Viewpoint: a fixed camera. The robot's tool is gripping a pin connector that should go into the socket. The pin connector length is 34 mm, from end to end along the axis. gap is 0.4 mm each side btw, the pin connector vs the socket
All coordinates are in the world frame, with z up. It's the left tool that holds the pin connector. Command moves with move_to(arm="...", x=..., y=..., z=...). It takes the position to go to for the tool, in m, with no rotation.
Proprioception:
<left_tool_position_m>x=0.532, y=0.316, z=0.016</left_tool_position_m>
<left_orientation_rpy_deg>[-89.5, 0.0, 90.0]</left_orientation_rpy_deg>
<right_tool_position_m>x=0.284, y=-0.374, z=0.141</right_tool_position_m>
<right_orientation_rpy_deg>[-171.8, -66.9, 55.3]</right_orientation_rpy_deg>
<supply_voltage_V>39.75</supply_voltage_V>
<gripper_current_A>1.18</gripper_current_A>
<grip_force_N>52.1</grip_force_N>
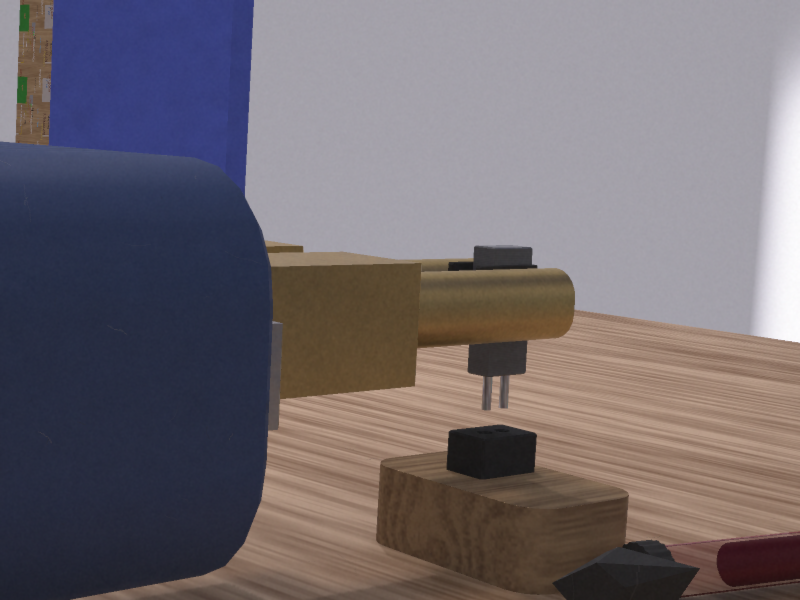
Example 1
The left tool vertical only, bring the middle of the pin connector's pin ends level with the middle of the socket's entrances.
move_to(arm="left", x=0.532, y=0.316, z=0.011)
